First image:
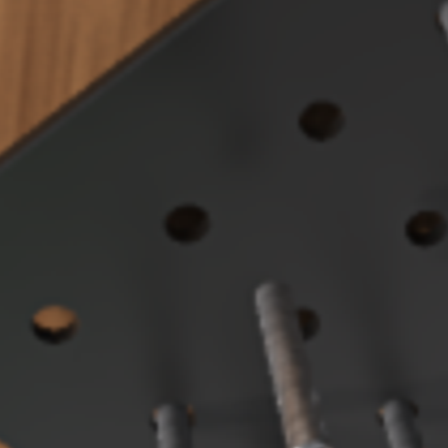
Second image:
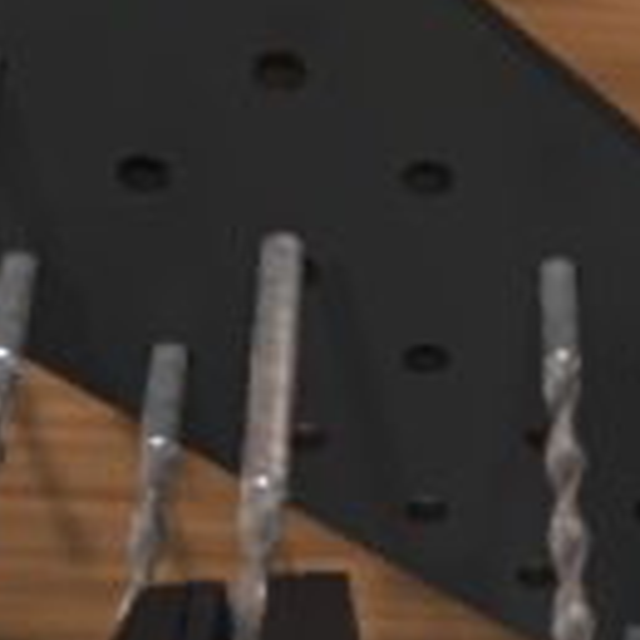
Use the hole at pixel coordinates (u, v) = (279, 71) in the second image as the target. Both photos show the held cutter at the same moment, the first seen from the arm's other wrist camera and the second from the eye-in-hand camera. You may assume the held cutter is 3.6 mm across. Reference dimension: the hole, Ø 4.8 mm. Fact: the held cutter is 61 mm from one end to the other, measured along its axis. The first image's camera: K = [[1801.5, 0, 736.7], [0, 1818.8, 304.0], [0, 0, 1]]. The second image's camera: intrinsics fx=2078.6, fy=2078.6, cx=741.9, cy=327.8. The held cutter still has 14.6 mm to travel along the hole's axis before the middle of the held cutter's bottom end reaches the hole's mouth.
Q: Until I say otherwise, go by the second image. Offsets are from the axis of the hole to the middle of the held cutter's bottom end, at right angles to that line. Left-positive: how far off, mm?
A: -1 mm

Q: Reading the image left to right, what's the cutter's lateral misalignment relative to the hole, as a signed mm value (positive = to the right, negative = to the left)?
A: +1 mm

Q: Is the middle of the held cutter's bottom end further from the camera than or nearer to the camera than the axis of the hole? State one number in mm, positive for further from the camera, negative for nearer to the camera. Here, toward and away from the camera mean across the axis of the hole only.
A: 7

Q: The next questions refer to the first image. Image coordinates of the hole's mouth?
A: [187, 224]

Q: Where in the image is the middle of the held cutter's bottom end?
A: [273, 294]

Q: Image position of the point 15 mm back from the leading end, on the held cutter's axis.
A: [293, 380]

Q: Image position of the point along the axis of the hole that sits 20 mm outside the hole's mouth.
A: [205, 329]

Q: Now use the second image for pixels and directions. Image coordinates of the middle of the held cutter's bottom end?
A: [283, 245]

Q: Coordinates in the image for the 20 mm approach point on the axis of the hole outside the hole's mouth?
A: [266, 231]

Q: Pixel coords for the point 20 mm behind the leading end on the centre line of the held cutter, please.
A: [269, 422]

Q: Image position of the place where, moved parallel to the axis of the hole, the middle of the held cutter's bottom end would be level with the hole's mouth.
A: [291, 131]

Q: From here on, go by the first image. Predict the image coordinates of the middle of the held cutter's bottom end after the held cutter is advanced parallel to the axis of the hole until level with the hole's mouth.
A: [256, 219]
